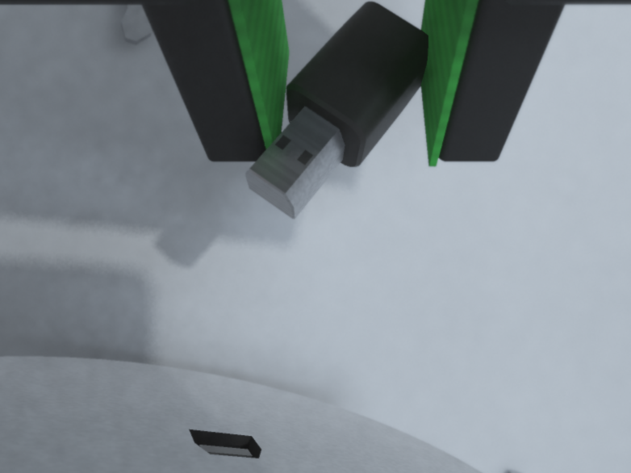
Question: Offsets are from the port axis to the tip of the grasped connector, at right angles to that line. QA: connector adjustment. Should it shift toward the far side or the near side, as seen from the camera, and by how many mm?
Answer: Far side, 2.1 mm
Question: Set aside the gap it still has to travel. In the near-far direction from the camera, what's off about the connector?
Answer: It's too near the camera.
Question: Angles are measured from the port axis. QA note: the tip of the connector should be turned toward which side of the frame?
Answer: Right
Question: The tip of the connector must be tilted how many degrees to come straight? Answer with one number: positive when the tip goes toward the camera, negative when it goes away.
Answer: -7°
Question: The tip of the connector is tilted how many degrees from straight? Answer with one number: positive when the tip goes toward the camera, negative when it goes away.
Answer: +7°
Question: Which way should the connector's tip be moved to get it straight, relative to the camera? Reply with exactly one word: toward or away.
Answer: away
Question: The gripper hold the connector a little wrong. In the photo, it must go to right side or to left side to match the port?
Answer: Right side
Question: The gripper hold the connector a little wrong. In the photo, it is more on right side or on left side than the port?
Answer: Left side
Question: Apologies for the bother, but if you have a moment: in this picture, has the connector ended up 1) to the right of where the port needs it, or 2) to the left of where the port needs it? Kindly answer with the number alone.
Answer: 2
